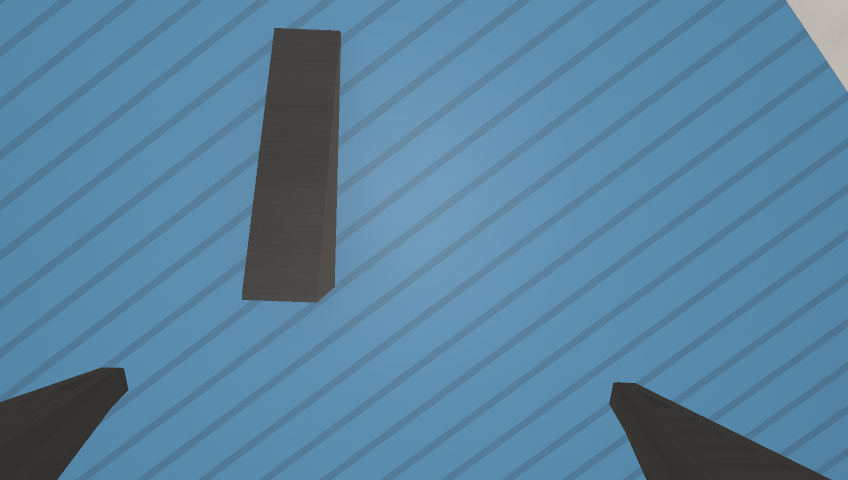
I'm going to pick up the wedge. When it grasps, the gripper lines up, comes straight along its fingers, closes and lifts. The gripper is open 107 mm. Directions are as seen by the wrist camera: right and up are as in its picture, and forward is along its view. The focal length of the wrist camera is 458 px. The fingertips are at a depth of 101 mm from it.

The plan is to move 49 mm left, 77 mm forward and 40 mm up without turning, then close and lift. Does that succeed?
Yes

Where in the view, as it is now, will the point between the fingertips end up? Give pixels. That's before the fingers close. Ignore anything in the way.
(268, 220)

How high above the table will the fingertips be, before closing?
9 mm
